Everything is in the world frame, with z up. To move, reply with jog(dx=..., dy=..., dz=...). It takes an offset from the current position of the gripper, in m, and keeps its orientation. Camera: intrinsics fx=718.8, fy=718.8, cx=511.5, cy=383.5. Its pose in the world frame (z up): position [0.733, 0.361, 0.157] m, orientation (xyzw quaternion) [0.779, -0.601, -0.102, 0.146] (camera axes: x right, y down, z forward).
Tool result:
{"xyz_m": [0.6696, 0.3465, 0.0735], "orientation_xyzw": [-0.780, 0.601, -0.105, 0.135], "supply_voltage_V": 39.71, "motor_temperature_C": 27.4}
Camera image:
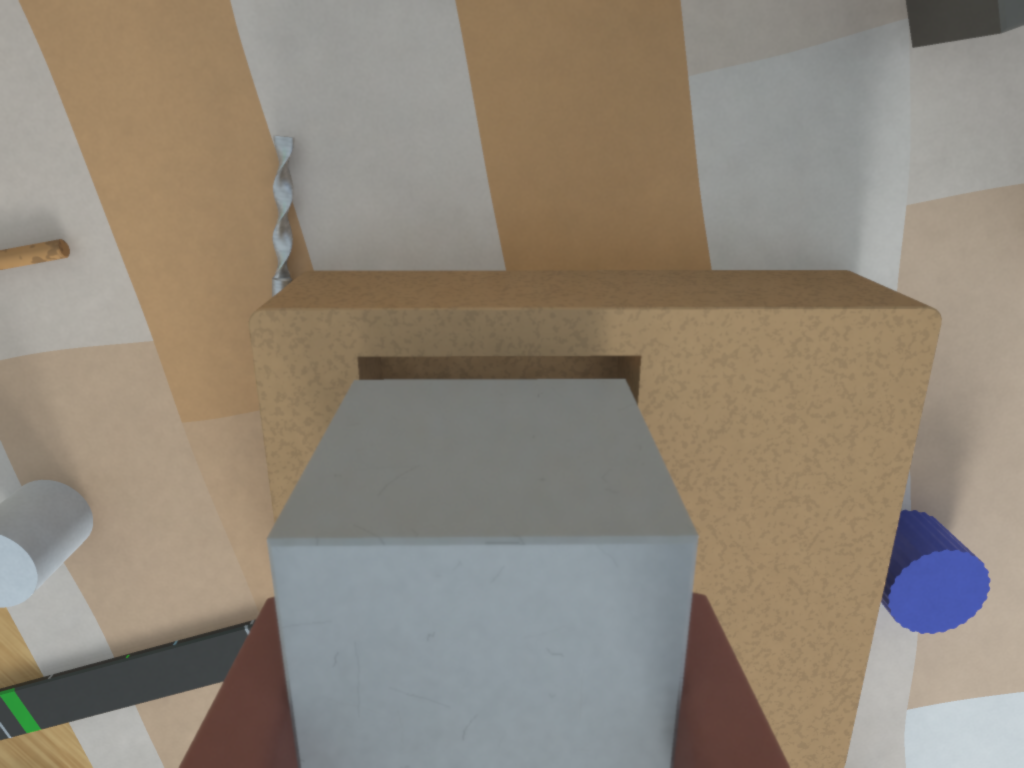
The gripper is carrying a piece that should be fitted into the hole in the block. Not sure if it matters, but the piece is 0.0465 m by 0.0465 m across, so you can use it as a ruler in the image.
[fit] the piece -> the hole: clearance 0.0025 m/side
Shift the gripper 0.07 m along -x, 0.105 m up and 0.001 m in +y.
jog(dx=-0.0700, dy=0.0010, dz=0.1050)
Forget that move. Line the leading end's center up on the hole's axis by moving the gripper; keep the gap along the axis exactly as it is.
jog(dx=-0.0004, dy=-0.0019, dz=0.0000)
